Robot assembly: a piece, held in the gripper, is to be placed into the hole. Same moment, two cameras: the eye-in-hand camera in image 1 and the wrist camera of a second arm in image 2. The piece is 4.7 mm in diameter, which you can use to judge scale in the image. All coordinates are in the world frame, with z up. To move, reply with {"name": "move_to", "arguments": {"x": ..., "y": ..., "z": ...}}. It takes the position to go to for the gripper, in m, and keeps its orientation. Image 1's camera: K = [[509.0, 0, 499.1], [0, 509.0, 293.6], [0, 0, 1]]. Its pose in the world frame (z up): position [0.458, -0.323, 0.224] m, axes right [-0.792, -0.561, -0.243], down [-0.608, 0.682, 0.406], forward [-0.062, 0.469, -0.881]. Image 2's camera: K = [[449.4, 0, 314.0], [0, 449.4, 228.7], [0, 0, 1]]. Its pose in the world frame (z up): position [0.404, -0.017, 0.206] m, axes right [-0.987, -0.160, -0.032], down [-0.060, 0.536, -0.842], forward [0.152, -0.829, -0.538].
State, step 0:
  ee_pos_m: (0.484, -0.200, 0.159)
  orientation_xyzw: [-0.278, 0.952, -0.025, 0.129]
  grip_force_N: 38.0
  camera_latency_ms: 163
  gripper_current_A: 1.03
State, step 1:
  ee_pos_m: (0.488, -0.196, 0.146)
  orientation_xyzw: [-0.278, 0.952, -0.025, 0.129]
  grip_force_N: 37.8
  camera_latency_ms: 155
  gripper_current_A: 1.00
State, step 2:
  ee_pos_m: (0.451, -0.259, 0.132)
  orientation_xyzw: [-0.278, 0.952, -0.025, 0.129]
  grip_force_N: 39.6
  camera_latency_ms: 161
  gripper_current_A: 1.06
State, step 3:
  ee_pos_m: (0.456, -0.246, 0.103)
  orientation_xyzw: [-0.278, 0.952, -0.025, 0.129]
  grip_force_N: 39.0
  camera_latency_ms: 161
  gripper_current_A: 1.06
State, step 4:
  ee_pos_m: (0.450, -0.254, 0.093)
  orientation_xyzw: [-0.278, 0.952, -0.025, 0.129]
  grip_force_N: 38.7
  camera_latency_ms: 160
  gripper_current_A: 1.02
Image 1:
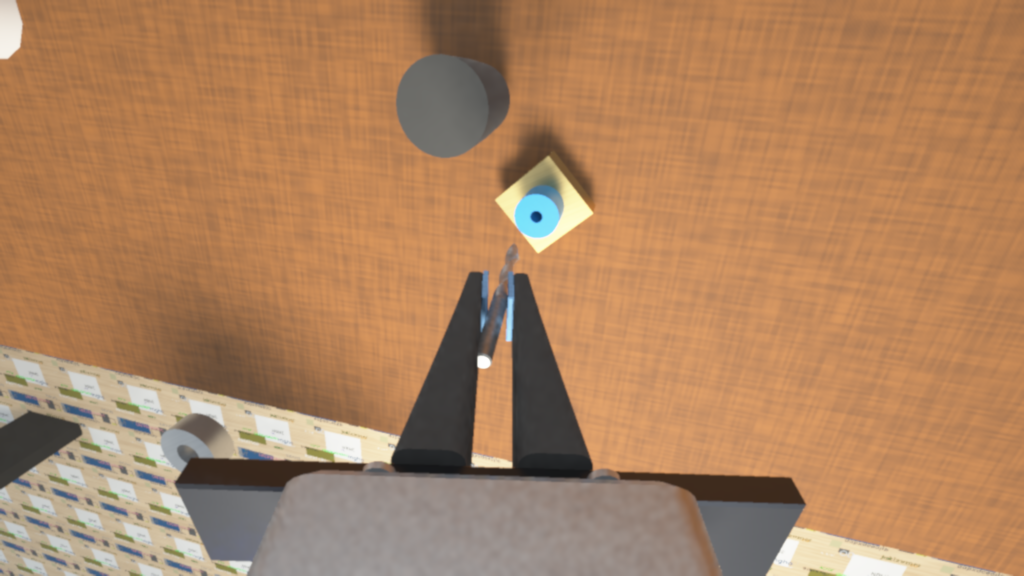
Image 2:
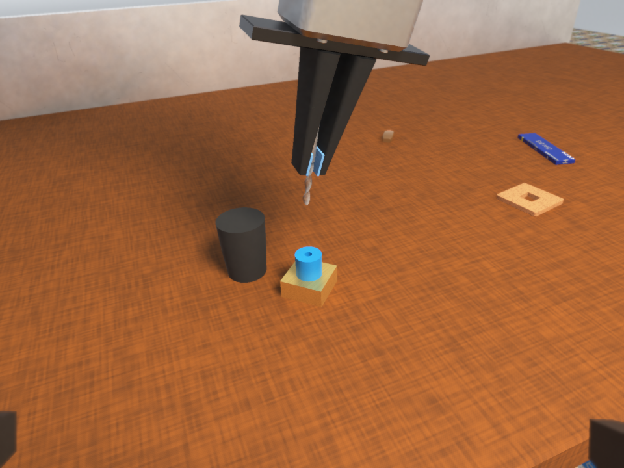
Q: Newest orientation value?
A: [-0.278, 0.952, -0.025, 0.129]
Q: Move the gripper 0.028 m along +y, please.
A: {"name": "move_to", "arguments": {"x": 0.450, "y": -0.226, "z": 0.093}}
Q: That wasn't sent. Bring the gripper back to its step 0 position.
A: {"name": "move_to", "arguments": {"x": 0.484, "y": -0.200, "z": 0.159}}
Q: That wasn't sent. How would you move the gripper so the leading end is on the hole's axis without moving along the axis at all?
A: {"name": "move_to", "arguments": {"x": 0.450, "y": -0.254, "z": 0.093}}
